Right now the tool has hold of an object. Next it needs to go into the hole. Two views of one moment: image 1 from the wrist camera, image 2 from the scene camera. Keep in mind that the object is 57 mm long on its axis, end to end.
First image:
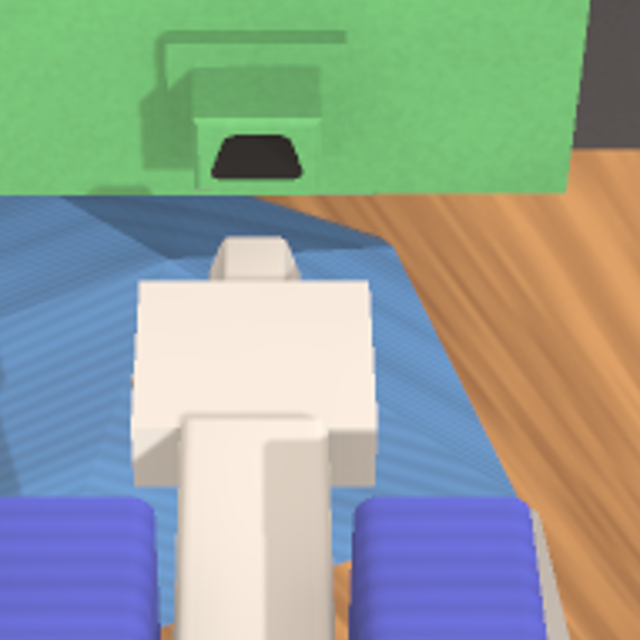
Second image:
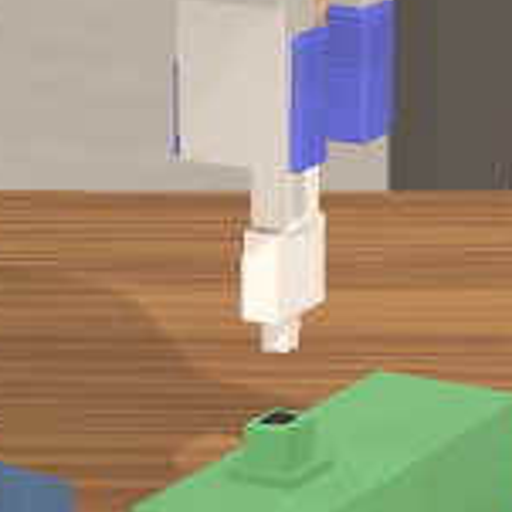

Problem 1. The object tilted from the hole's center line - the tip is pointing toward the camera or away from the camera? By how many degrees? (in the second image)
0°
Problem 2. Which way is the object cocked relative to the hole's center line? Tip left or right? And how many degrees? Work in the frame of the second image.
0°
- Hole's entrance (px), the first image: (257, 157)
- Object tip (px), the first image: (254, 255)
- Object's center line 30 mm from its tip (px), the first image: (254, 606)
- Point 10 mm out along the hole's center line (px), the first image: (257, 250)
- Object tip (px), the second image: (282, 347)
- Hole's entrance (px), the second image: (279, 418)
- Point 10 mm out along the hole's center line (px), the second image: (281, 351)
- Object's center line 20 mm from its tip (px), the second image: (284, 211)
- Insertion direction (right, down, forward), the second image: [0.00, 0.98, 0.18]
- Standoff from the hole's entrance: 11 mm
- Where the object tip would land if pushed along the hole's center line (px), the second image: (280, 418)
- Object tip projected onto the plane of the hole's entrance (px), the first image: (253, 157)
